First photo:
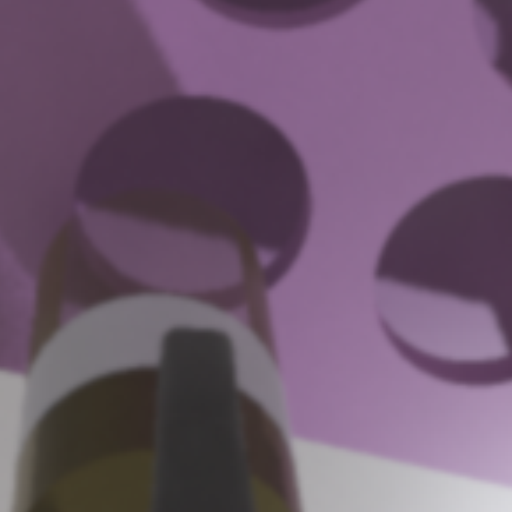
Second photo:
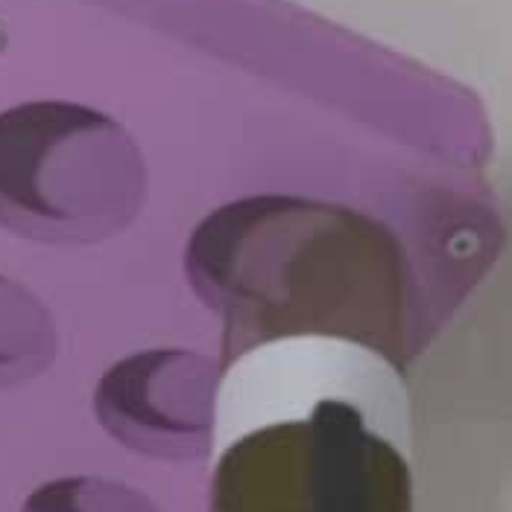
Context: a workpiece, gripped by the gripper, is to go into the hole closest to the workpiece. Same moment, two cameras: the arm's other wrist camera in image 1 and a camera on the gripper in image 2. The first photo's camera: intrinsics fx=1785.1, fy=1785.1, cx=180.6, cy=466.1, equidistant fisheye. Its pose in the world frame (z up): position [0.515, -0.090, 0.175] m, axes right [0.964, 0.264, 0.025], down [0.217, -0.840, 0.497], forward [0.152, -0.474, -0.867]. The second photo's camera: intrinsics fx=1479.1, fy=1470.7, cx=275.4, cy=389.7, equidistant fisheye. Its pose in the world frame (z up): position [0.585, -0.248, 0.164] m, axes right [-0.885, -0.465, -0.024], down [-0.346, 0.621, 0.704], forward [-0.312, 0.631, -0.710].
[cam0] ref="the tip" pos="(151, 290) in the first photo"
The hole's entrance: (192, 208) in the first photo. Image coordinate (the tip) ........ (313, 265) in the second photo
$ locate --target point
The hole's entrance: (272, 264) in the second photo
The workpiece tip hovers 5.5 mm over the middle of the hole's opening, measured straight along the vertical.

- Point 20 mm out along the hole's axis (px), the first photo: (200, 301)
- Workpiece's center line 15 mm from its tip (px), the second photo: (312, 353)
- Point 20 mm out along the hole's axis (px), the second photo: (267, 379)
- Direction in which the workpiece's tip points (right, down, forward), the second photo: [0.02, -0.70, 0.71]
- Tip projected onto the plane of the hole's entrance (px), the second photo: (313, 235)
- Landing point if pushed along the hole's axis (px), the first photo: (150, 265)
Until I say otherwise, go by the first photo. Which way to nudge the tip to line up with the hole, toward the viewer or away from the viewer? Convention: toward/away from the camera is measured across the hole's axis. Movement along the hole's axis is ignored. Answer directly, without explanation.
Toward
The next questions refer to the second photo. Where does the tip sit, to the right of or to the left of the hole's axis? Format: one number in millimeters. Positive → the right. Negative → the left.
5
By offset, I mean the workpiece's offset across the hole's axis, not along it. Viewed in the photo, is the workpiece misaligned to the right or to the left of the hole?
Right
